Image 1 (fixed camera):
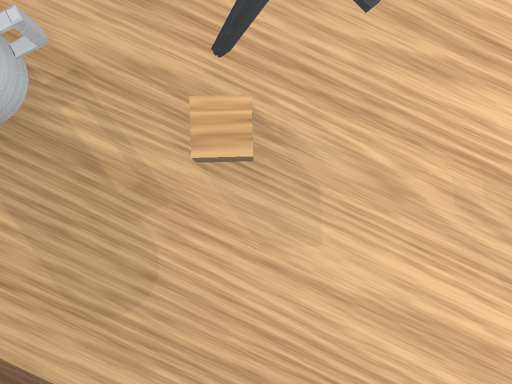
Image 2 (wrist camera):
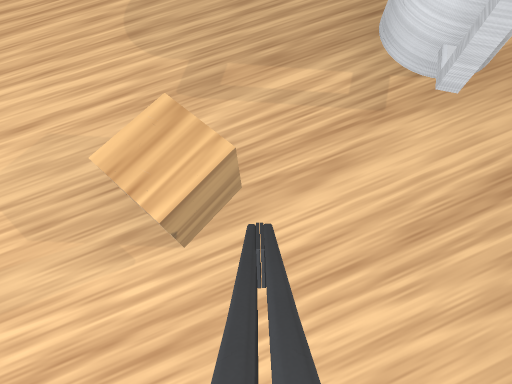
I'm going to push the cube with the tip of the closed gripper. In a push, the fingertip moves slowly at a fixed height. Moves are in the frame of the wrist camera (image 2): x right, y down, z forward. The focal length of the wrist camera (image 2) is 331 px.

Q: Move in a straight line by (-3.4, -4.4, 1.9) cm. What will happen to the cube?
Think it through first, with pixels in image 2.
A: The push goes from (260, 238) to (184, 136).
In image 2, it goes mostly up.
The center of mass is at (175, 174). Projected to the push's height, it's at (164, 157).
The push's line passes right of the center of mass.
Pushing up, right of the center of mass, turns it counterclockwise.
Answer: It slides, and turns counterclockwise by about 35° (seen from above).

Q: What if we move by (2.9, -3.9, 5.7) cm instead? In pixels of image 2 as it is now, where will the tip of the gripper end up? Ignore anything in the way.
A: (308, 156)

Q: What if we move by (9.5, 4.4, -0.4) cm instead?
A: (504, 354)
